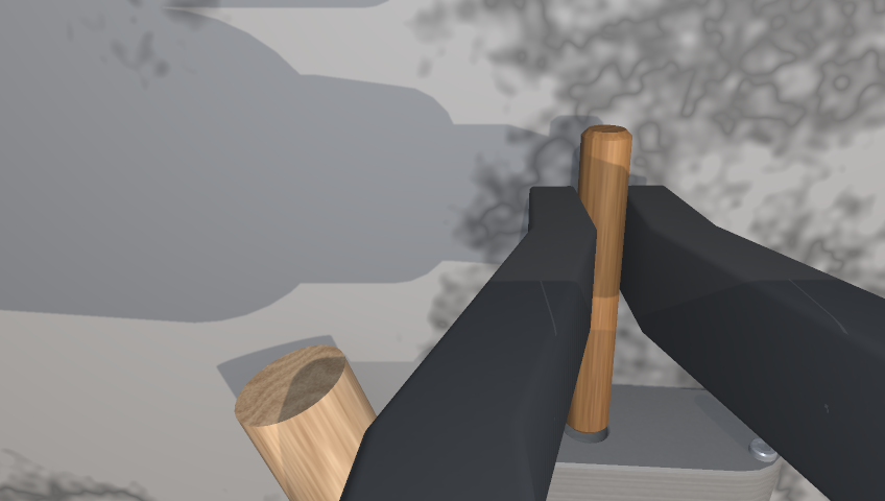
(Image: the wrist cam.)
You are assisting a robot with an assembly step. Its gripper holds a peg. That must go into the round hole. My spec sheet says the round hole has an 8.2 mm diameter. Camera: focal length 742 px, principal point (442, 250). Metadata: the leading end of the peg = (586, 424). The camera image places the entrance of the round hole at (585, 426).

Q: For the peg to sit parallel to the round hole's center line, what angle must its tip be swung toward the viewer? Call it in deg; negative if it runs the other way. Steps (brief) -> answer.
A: If it were straight, the peg would be seen about 51° from end-on
It's seen about 56° from end-on
Its rear end leans 56 - 51 = 5° away from the viewer, so its tip points toward the viewer
=> -5
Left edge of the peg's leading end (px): (570, 421)
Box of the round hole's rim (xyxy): [562, 411, 608, 442]
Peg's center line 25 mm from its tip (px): (595, 298)
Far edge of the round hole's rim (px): (587, 412)
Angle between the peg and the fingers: 90 degrees
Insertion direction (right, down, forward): [-0.04, 0.89, 0.46]
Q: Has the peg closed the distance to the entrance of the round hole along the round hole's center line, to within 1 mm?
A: Yes
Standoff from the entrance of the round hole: 0.5 mm
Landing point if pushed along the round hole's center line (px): (585, 426)
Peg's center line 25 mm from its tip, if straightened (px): (606, 306)
